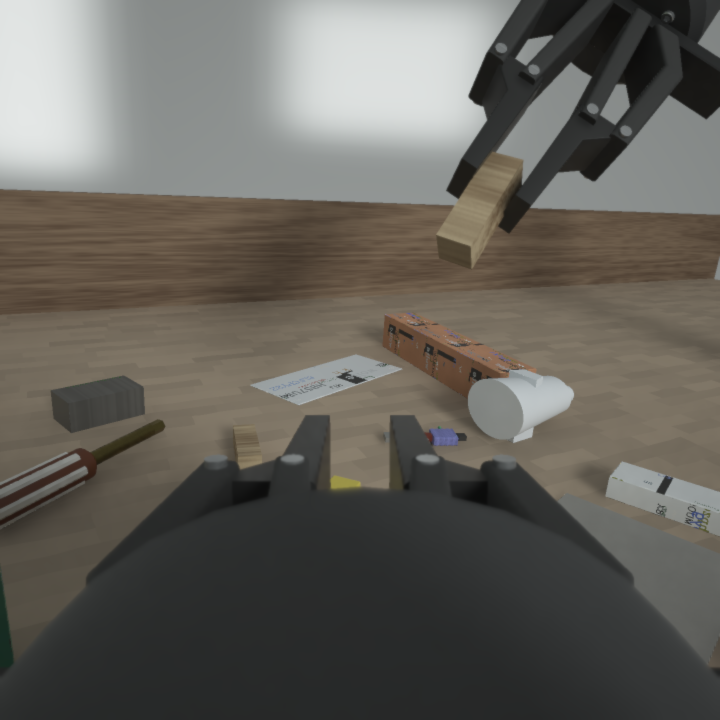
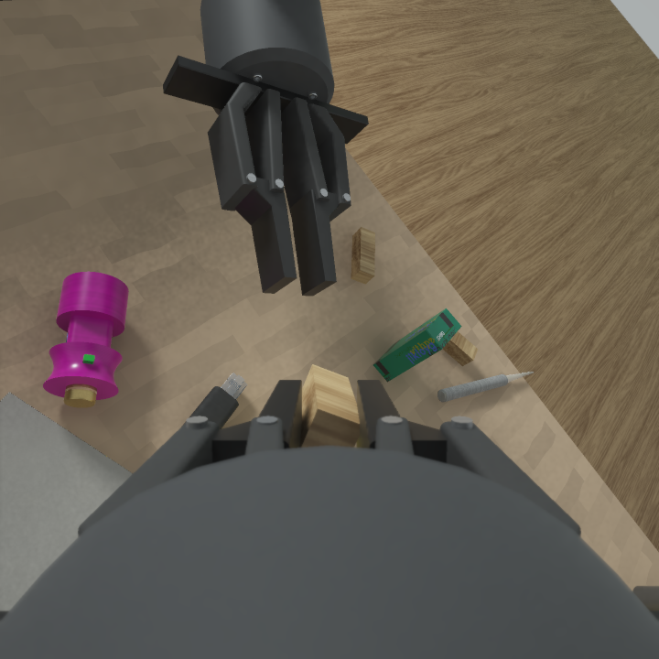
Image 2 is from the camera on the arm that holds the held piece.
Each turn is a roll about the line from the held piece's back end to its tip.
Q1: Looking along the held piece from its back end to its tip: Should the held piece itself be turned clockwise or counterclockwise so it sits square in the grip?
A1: Counterclockwise
